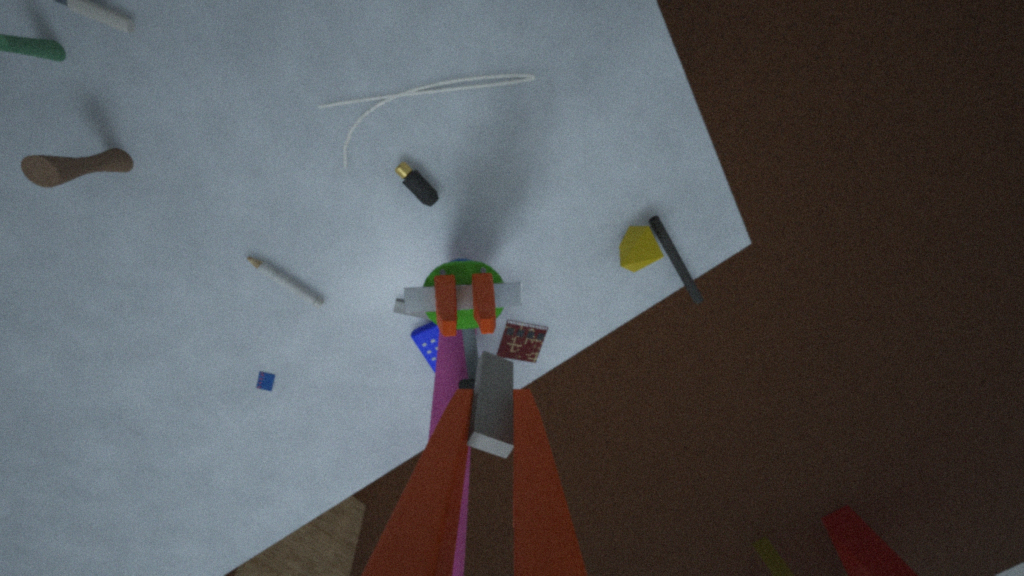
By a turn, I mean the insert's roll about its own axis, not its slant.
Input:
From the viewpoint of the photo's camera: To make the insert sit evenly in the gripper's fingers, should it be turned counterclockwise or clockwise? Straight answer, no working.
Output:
counterclockwise

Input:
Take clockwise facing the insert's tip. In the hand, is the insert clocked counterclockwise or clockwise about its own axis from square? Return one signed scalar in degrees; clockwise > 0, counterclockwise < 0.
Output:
-25
